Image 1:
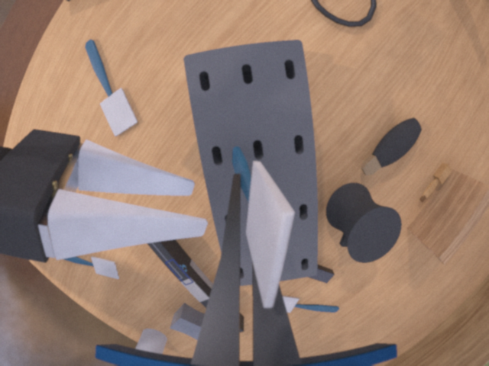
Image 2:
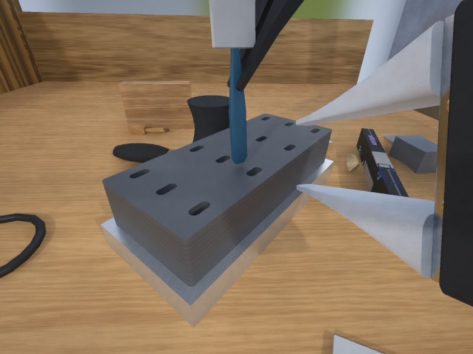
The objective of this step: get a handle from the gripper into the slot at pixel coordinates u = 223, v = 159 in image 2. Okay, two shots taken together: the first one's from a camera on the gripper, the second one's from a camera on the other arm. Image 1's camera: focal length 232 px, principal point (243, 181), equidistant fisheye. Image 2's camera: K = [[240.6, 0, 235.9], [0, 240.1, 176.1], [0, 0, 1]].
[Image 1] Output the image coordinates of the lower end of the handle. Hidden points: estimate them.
(235, 154)

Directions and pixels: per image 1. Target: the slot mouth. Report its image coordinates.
(258, 149)

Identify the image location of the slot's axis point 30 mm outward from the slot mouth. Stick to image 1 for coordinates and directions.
(261, 159)

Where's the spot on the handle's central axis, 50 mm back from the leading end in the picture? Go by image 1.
(245, 179)

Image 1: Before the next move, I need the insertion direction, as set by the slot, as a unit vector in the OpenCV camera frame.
[0.01, -0.32, 0.95]

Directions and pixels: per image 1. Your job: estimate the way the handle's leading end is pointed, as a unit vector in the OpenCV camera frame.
[-0.12, -0.35, 0.93]

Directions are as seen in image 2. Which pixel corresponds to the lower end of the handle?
(239, 162)

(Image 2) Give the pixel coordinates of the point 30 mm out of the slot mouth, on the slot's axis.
(222, 120)

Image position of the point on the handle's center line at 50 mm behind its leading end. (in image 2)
(236, 88)

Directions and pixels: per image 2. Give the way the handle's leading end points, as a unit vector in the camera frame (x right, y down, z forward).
[0.04, 0.91, 0.42]

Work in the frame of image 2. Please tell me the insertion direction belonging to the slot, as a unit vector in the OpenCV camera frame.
[-0.02, 0.85, 0.52]

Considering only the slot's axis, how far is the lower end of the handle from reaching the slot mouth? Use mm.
2.5 mm

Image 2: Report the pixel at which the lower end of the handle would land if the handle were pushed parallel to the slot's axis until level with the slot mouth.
(239, 165)

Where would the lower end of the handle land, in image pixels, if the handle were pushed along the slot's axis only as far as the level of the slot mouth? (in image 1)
(236, 153)

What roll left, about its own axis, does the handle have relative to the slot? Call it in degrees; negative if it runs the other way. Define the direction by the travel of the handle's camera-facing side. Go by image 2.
13

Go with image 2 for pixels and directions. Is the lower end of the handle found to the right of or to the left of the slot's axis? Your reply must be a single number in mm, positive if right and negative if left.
12.1

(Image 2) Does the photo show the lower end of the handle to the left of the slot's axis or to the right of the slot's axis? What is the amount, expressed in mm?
Right, 12.1 mm

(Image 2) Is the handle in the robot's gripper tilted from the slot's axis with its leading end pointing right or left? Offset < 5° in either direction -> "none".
none

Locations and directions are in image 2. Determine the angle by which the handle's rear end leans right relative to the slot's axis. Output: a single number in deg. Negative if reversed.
-3

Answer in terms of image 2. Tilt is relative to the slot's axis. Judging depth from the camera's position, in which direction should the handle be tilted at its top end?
Toward the camera's position

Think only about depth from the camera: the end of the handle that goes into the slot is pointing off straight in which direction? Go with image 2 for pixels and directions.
Toward the camera

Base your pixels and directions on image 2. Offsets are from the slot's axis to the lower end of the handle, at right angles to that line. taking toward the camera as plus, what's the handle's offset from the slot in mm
+9.5 mm

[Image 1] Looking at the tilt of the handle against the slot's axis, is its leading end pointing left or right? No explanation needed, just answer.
Left

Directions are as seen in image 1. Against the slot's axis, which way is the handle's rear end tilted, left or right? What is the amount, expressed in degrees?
Right, 7°
